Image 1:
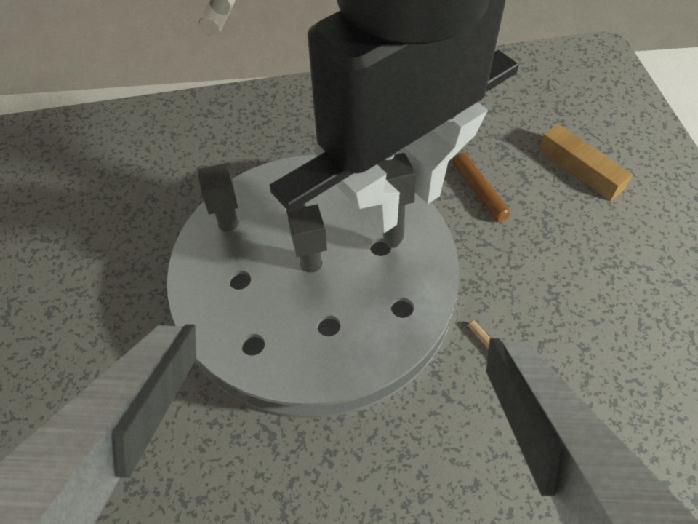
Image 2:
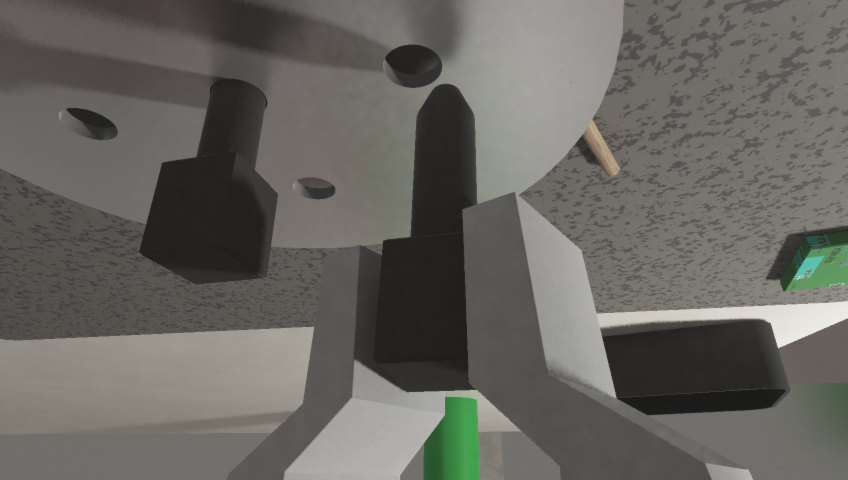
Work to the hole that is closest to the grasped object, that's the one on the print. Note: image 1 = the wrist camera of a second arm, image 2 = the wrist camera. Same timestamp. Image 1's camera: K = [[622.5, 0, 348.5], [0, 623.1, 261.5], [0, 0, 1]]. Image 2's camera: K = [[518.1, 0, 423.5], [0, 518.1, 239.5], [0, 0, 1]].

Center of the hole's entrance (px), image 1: [380, 247]
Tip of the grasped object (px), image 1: [393, 243]
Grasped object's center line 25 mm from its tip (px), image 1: [393, 212]
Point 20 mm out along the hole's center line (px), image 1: [381, 225]
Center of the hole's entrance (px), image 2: [412, 67]
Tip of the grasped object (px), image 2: [445, 95]
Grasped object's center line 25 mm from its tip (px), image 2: [444, 197]
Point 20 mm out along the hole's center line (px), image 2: [411, 149]
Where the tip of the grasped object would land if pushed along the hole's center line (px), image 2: [445, 73]
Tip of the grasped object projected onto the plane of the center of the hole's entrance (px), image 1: [392, 249]
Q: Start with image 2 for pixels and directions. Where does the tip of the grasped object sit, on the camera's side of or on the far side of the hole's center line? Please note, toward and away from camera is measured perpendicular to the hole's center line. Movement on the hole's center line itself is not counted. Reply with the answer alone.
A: Far side
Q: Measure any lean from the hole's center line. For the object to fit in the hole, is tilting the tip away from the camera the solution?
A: No
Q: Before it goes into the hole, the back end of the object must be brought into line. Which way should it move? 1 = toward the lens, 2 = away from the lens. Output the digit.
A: 2
